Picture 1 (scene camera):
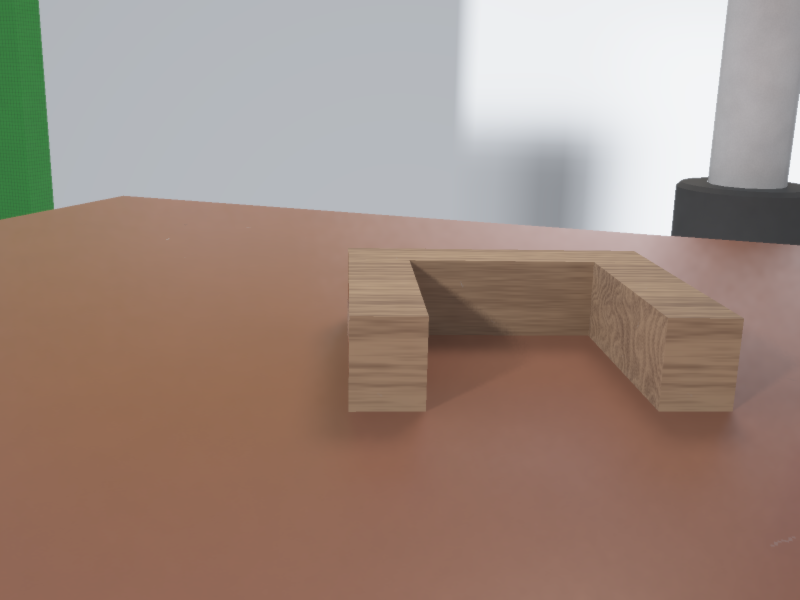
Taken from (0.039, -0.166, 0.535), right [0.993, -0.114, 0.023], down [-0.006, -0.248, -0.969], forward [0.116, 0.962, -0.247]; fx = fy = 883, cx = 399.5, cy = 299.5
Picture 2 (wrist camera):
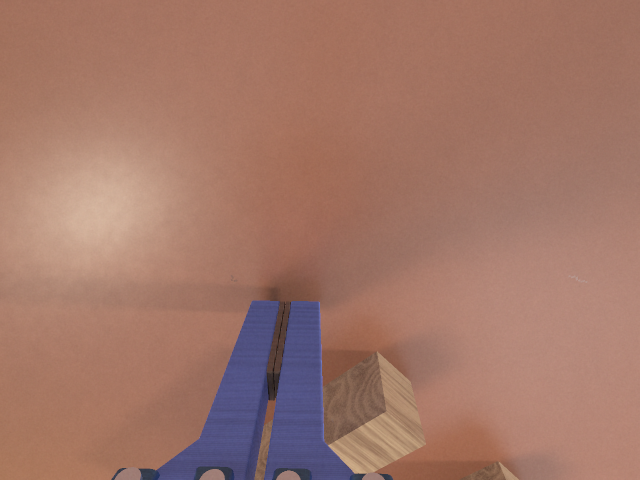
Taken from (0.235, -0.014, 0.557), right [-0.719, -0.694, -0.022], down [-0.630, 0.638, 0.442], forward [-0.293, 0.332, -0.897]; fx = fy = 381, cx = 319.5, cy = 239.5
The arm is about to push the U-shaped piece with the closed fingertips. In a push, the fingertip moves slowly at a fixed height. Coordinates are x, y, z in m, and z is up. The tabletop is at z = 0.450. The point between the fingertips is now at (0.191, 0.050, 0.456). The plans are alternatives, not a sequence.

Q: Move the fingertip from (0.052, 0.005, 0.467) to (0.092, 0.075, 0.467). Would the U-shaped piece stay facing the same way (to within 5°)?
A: Yes.

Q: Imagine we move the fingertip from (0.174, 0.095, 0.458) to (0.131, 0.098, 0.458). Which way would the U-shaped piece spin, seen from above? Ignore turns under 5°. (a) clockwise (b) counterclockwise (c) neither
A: c

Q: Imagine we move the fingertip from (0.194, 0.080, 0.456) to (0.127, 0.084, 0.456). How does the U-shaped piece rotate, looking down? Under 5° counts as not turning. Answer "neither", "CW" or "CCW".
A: CW

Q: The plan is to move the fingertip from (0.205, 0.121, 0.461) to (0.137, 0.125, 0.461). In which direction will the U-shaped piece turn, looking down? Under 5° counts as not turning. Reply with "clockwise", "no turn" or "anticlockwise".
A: anticlockwise

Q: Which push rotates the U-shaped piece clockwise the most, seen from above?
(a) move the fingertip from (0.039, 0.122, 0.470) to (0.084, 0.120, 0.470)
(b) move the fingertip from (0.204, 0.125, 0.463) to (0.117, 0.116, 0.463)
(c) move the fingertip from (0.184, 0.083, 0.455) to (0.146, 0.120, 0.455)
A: (a)

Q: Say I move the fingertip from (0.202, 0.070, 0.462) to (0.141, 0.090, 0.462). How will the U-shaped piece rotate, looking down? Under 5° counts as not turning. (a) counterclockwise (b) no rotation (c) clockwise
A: b

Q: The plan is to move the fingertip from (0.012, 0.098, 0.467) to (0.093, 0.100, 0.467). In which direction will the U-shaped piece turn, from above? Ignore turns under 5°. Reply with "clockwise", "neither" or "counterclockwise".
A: neither
